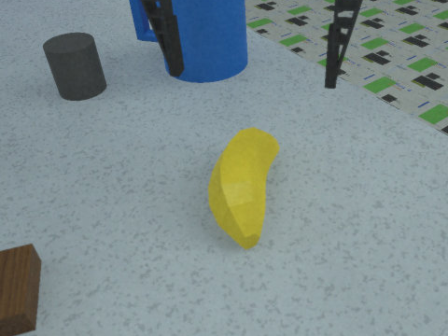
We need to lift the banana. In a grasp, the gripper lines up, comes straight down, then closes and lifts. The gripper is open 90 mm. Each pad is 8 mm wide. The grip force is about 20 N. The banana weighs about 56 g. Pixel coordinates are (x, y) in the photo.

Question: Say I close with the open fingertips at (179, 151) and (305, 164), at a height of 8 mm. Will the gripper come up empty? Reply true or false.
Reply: false
